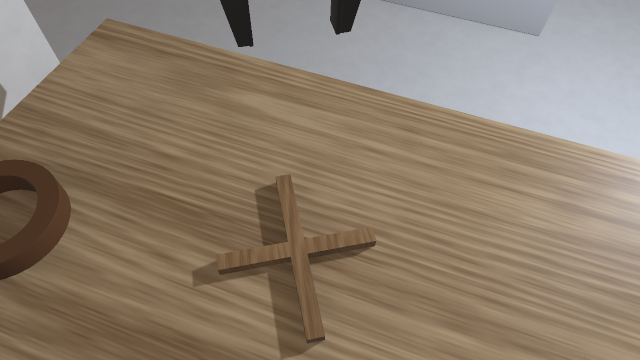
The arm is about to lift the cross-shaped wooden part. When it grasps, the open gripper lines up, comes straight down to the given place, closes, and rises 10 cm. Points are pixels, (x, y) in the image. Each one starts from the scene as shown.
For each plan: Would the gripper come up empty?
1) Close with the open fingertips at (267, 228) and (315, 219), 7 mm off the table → No
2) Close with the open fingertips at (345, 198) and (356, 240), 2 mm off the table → Yes
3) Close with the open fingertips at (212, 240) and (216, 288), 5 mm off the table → No
